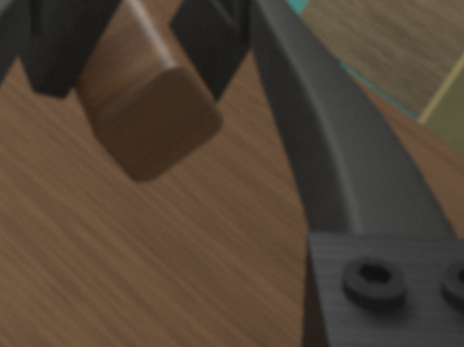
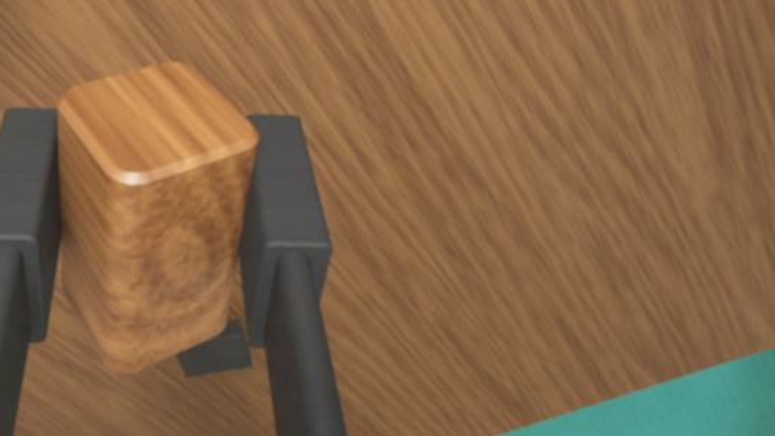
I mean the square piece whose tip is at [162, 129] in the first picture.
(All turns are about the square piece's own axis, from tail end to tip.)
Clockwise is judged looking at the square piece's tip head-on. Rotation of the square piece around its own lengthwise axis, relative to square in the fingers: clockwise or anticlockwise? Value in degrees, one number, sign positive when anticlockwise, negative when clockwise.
-30
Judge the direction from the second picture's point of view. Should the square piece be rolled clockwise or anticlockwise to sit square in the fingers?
Clockwise
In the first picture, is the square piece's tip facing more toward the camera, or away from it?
Toward
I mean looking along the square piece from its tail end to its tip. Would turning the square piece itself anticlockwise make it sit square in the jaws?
No
